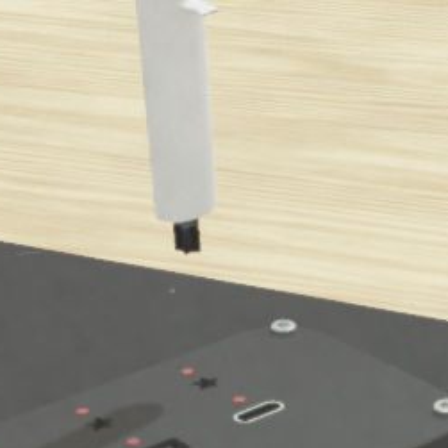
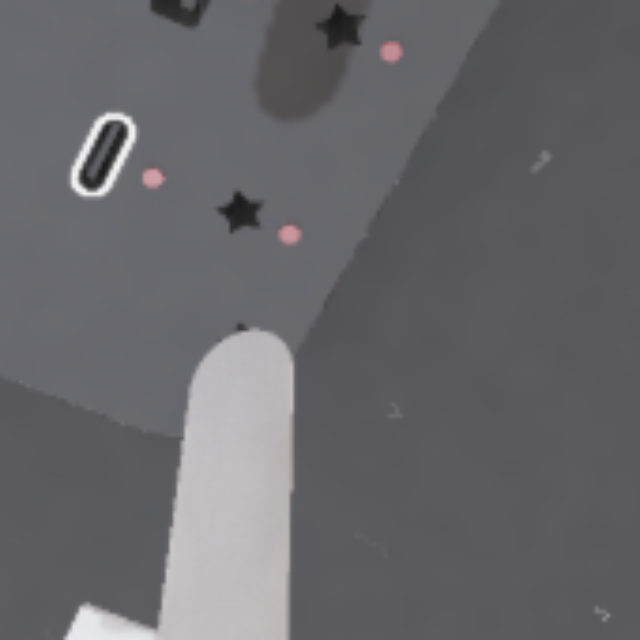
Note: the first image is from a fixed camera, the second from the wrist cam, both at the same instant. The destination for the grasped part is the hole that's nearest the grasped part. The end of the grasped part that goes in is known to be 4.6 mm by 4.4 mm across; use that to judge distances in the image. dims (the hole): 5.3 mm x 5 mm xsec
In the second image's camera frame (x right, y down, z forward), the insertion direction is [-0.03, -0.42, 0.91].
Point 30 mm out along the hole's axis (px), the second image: [237, 385]
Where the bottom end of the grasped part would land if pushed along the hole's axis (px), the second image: [247, 199]
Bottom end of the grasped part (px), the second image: [244, 343]
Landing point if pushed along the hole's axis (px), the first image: [198, 386]
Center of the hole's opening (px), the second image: [241, 212]
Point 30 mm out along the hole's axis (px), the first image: [195, 223]
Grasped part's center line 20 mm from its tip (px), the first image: [180, 138]
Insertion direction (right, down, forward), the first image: [0.03, 0.84, 0.55]
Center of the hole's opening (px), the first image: [205, 383]
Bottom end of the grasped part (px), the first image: [189, 249]
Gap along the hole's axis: 26 mm
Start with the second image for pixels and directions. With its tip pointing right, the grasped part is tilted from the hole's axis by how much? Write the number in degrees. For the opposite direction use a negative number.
2
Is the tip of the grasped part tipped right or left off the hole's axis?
Right
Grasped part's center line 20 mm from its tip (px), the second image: [234, 473]
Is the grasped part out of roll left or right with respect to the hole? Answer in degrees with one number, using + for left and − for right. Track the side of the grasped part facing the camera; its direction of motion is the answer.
1
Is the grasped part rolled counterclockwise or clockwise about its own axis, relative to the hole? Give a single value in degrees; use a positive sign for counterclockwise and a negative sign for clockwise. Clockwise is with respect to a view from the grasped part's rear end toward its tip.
1
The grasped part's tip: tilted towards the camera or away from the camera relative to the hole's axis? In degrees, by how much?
4° away
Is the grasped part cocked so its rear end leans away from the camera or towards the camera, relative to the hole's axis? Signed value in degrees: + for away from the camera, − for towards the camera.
-4
